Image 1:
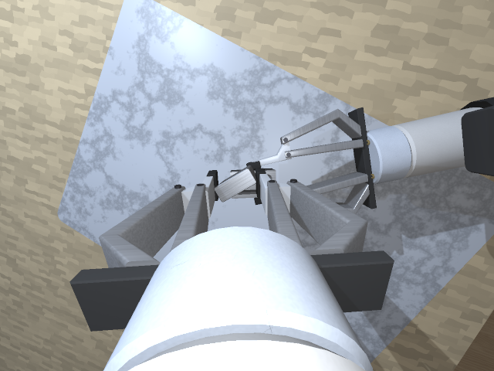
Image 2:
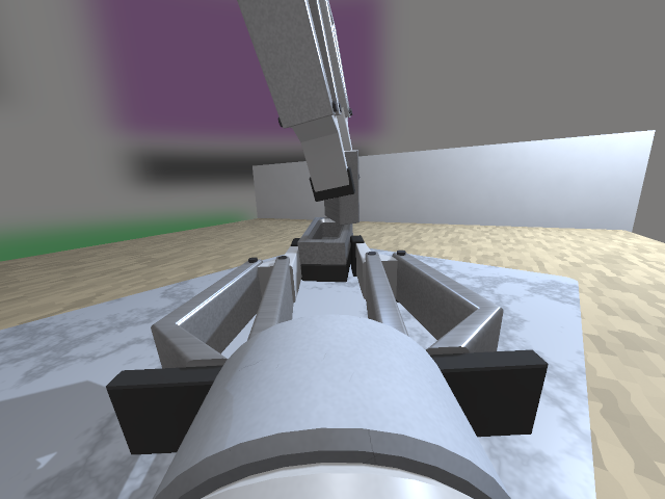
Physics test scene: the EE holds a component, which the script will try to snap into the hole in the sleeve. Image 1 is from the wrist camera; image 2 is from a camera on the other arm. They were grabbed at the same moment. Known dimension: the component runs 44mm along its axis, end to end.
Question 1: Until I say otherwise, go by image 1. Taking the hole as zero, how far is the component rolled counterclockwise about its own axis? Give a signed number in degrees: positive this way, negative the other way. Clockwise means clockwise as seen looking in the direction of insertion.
28.3

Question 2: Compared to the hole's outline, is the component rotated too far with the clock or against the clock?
against

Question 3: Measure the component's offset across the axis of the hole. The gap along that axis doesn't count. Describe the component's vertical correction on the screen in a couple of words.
Move it down

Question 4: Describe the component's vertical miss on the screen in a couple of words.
Too far up

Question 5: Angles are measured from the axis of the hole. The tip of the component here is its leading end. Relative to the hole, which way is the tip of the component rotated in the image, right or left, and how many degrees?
Right, 5.1 degrees

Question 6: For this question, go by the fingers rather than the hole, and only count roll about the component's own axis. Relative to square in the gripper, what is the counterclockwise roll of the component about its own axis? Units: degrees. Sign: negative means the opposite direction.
28.2

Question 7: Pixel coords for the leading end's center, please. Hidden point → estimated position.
(239, 178)

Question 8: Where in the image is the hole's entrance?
(253, 184)

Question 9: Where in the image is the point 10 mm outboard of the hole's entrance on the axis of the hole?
(254, 186)

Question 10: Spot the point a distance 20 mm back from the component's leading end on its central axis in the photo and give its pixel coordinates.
(237, 181)

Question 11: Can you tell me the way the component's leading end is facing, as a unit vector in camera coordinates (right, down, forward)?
[0.05, -0.16, 0.99]

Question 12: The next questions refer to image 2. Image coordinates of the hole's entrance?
(327, 228)

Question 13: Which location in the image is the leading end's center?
(341, 219)

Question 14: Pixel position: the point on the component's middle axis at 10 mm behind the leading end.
(340, 204)

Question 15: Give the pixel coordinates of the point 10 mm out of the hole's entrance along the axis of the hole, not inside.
(326, 213)

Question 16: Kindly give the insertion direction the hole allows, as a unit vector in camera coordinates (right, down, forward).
[0.06, 0.91, 0.41]

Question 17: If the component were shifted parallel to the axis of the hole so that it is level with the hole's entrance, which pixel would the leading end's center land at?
(341, 221)

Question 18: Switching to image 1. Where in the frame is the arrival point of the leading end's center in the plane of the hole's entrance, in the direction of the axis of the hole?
(239, 178)
